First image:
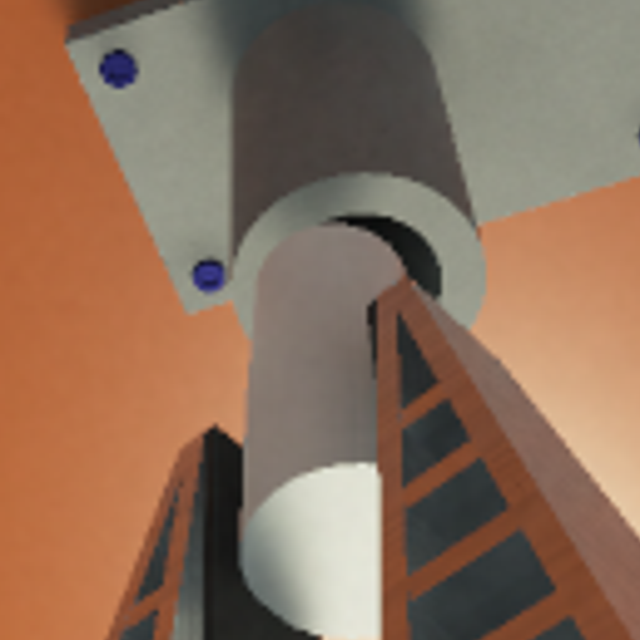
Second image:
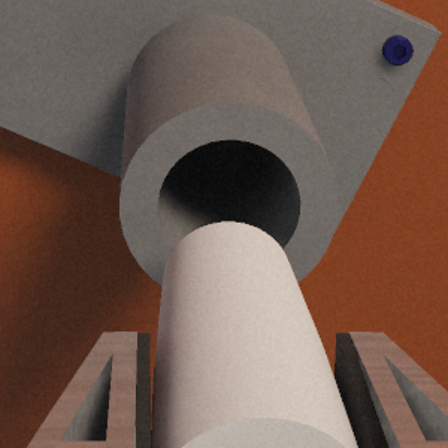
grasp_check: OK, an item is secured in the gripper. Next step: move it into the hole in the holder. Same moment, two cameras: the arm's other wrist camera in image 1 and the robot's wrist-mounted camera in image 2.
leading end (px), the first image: [330, 289]
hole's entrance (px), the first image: [358, 285]
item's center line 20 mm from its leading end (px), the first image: [341, 402]
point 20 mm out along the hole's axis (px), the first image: [372, 392]
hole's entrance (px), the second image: [229, 207]
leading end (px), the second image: [227, 281]
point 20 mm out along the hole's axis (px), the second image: [242, 282]
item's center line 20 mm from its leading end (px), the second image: [240, 374]
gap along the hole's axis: 8.3 mm
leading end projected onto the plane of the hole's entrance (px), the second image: [222, 250]
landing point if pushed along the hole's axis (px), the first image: [326, 248]
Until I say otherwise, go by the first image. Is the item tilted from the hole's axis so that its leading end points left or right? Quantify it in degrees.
0°
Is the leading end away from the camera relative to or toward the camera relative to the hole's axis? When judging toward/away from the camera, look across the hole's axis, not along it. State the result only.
toward
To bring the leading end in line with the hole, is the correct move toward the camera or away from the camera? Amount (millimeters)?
away, 5.1 mm
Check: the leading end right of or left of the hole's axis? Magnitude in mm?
left, 2.9 mm
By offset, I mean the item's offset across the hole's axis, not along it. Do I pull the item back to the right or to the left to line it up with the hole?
right
